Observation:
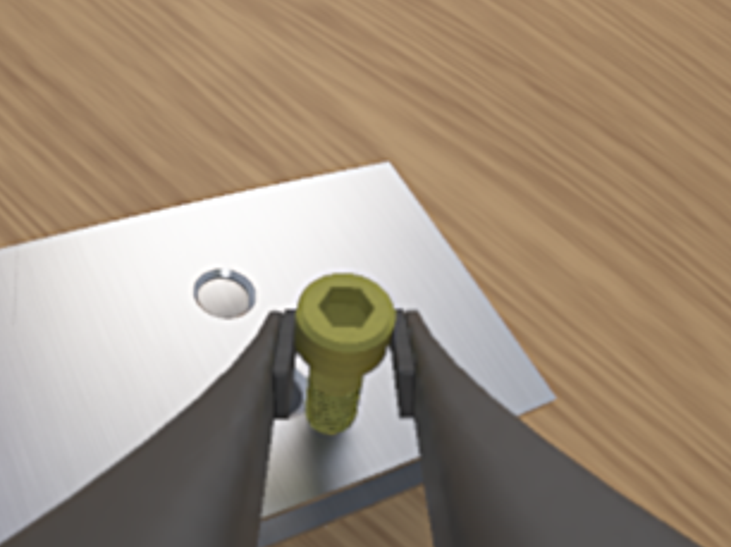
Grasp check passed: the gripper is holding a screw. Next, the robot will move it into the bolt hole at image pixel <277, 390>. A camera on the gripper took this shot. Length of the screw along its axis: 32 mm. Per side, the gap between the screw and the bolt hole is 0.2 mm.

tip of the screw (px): (330, 412)
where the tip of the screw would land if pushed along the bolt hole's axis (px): (328, 417)
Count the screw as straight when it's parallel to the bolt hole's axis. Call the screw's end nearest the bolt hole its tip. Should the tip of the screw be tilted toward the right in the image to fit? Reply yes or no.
no
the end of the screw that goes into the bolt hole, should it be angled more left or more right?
left
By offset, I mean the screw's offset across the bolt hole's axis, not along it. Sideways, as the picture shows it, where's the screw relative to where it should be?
Too far right
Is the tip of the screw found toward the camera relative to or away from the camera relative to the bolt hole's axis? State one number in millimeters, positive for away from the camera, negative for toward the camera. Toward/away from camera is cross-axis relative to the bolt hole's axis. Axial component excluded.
-1.7
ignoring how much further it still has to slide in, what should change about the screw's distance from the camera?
make it farther
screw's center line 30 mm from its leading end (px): (345, 315)
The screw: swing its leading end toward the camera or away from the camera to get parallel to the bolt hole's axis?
toward
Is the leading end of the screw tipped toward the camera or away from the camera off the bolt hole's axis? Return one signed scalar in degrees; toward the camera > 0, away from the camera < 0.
-4
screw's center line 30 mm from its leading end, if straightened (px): (372, 314)
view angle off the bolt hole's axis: 34°
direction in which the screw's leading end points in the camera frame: [-0.09, 0.63, 0.77]
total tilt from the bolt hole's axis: 8°
